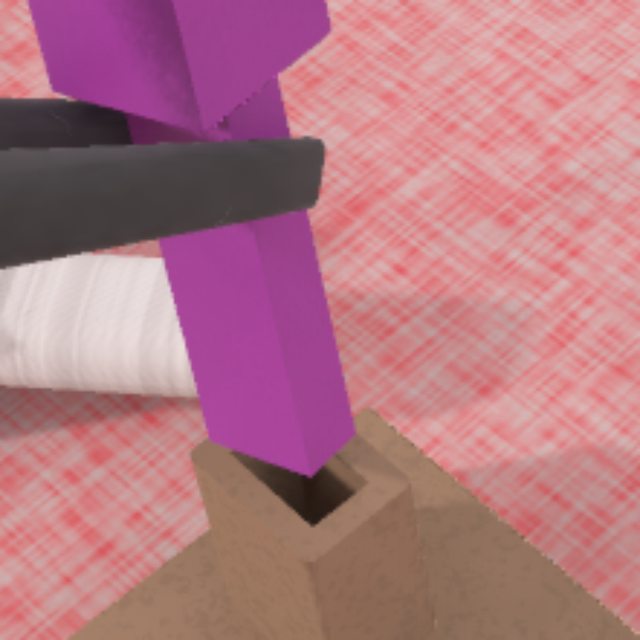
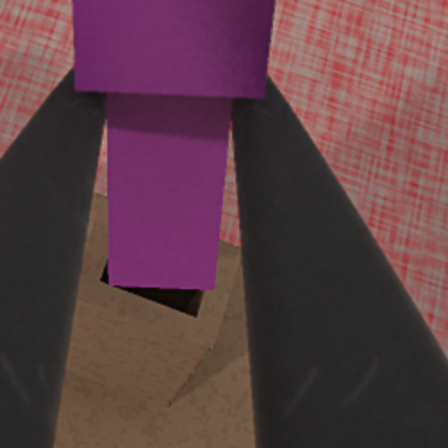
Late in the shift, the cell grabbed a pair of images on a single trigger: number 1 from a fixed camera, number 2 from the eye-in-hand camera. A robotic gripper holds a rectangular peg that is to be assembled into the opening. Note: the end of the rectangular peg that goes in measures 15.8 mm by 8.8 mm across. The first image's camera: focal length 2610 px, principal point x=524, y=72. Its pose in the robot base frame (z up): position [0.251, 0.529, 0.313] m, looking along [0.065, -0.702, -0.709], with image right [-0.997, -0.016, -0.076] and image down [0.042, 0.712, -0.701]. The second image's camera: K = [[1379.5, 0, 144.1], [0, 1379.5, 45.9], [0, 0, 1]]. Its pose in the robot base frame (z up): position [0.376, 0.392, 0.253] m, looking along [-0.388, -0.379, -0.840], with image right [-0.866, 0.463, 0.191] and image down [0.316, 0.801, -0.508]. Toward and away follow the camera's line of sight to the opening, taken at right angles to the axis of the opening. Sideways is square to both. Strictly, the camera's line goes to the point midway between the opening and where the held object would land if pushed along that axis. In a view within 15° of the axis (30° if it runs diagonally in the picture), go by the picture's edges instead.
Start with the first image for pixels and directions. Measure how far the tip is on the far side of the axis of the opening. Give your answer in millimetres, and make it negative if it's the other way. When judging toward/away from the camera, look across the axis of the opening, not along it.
-1

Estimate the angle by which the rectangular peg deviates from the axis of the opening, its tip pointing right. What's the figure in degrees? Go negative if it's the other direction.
0

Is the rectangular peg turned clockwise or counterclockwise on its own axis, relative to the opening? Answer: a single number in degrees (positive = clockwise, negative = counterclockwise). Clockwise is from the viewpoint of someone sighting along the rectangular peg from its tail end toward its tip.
-14

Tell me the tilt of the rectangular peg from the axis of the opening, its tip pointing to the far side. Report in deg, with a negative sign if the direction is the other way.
-15

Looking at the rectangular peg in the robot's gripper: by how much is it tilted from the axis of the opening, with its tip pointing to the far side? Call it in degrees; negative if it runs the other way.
-15
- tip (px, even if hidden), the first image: x=284, y=442
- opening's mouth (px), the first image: x=299, y=467
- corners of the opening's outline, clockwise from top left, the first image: x=229, y=452, x=285, y=409, x=369, y=482, x=312, y=527
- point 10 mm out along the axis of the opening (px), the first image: x=287, y=418
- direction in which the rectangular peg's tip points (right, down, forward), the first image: [0.14, 0.85, 0.51]
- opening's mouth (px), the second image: x=156, y=273
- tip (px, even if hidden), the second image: x=162, y=265
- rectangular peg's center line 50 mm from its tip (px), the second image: x=171, y=46
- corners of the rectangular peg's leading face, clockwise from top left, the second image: x=117, y=243, x=209, y=247, x=208, y=288, x=114, y=283
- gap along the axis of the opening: 6 mm
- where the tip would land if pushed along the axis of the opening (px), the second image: x=154, y=280
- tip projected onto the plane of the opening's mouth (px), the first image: x=291, y=473
